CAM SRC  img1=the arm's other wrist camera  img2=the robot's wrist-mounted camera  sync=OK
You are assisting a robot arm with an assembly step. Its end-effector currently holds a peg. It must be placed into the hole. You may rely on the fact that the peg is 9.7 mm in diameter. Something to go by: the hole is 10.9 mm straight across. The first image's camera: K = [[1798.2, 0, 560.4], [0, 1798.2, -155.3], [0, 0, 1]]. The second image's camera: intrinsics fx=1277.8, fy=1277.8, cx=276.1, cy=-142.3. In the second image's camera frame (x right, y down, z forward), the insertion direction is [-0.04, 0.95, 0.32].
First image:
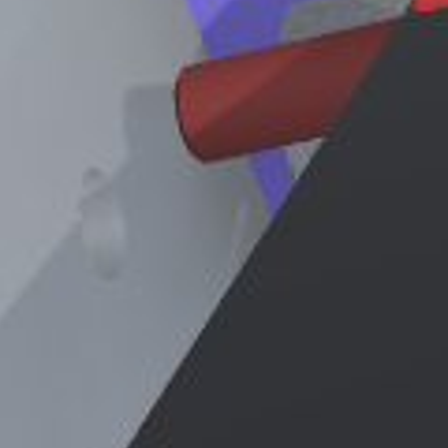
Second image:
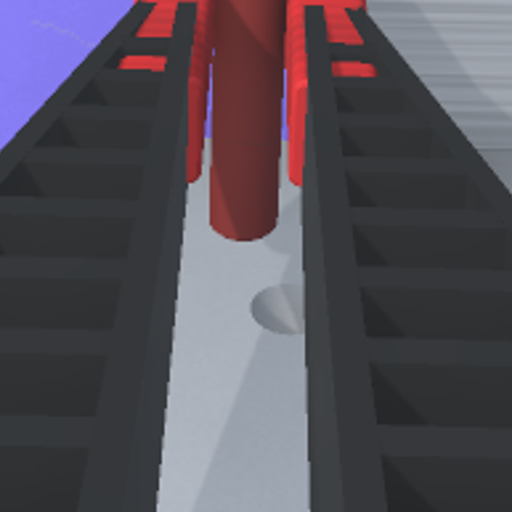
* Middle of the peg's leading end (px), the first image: (190, 115)
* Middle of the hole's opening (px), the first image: (102, 223)
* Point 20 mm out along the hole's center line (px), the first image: (300, 180)
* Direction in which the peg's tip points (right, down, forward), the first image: [-0.97, 0.23, 0.09]
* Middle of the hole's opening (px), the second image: (289, 308)
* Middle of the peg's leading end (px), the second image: (243, 223)
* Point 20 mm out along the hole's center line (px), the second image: (295, 185)
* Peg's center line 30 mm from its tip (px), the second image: (249, 32)
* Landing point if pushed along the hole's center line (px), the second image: (241, 286)
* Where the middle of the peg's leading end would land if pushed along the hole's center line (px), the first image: (88, 139)
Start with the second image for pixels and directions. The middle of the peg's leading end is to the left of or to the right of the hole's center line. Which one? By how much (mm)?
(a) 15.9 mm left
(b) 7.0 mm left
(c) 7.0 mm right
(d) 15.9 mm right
b
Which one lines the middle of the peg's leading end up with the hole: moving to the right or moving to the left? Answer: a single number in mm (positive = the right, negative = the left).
7.0
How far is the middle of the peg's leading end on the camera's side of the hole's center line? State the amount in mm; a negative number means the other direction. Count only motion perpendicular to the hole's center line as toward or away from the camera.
-4.5
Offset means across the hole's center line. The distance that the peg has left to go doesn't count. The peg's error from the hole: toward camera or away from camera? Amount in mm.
Away from camera, 4.5 mm.
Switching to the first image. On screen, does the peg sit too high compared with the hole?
Yes
